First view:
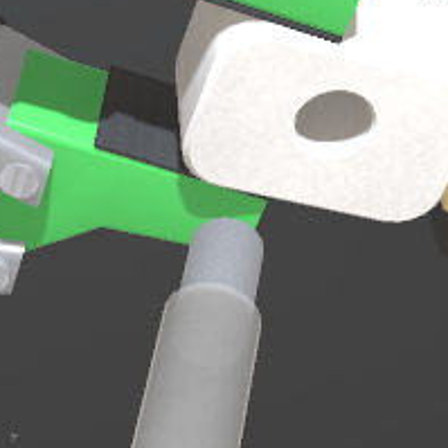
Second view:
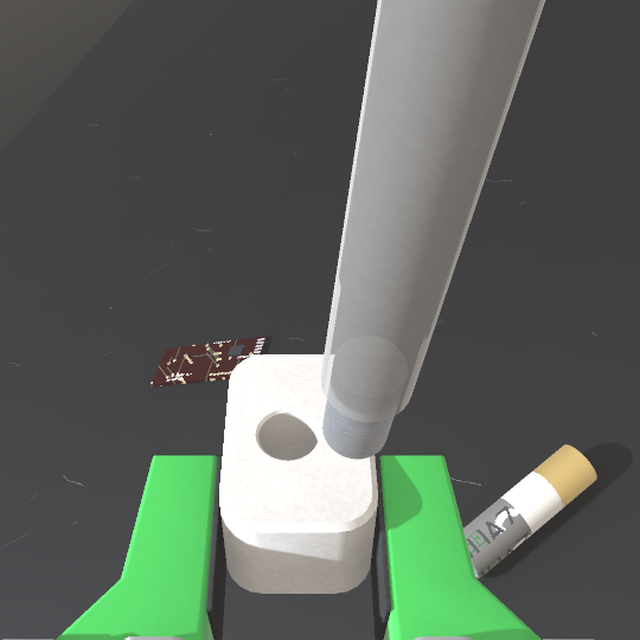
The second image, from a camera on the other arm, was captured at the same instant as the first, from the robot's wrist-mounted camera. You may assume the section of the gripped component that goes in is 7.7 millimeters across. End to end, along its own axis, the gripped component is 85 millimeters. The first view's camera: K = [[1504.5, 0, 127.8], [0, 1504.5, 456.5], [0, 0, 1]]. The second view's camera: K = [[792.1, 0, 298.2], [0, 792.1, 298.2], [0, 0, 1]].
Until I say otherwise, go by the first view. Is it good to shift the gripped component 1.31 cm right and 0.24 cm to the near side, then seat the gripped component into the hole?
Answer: No. Tilt the gripped component's tail end 12 degrees right and 2 degrees to the far side, pivoting on its leading end. Then make that move, and push it straight in.
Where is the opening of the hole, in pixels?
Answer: [334, 125]
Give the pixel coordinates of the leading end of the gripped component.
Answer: [227, 244]
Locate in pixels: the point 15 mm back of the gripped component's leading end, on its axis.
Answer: [207, 344]
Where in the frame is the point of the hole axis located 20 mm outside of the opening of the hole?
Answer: [357, 248]
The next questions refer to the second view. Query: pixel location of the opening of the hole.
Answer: [288, 433]
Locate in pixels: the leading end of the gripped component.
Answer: [354, 430]
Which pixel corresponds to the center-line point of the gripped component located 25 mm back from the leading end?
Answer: [385, 304]
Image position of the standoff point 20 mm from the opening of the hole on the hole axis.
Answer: [287, 330]
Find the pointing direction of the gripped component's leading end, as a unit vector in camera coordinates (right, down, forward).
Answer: [-0.06, 0.60, 0.80]
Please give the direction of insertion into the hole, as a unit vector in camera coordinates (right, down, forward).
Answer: [0.00, 0.75, 0.66]
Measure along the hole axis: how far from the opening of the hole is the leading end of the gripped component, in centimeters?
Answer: 1.37 cm
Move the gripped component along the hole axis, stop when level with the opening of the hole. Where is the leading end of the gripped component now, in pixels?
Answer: [349, 497]
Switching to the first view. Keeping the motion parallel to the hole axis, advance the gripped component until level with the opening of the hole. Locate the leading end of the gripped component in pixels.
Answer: [218, 162]
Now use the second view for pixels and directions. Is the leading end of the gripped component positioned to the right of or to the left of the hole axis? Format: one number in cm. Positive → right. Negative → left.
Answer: 0.85
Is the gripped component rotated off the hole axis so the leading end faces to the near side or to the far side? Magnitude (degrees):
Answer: 11 degrees to the far side
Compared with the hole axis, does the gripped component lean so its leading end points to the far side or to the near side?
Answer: Far side
